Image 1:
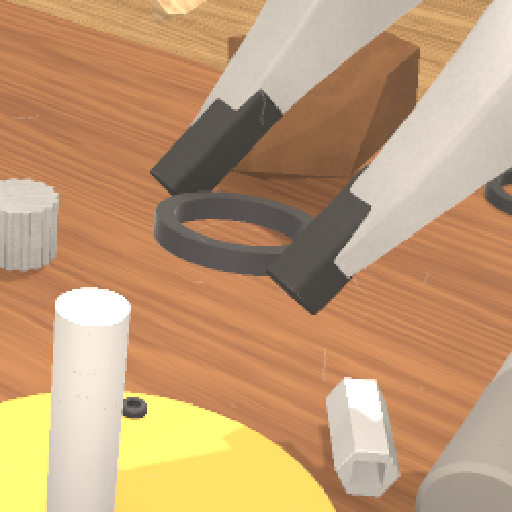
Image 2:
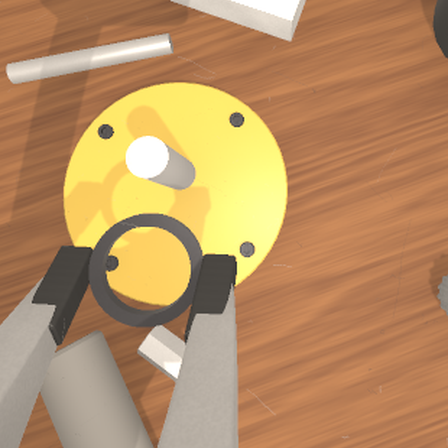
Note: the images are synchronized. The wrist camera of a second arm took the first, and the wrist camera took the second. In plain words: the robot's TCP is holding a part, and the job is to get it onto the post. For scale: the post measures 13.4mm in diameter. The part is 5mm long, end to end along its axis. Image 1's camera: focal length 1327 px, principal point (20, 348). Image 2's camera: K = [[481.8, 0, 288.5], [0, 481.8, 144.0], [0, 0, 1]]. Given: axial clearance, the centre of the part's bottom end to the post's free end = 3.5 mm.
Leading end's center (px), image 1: (236, 243)
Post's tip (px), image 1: (92, 306)
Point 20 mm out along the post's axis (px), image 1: (99, 204)
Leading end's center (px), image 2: (149, 267)
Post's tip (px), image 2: (147, 157)
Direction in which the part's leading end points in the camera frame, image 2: [-0.08, 0.05, 1.00]
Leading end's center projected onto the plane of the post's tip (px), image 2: (152, 266)
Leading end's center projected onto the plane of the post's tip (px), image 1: (234, 259)
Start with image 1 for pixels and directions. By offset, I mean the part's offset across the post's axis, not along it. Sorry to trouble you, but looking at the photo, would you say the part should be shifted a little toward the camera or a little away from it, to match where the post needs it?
toward
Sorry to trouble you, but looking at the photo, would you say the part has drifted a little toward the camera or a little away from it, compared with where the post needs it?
away
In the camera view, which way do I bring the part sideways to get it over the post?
To the left
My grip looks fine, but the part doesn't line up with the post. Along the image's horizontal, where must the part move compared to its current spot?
To the left of it.
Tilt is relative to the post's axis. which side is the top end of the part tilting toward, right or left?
right
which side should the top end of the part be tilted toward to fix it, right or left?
left
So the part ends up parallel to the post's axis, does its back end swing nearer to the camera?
Yes
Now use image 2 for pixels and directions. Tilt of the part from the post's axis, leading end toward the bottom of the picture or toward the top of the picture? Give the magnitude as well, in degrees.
Up, 6 deg
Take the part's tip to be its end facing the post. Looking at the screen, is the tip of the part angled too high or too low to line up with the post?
Too high
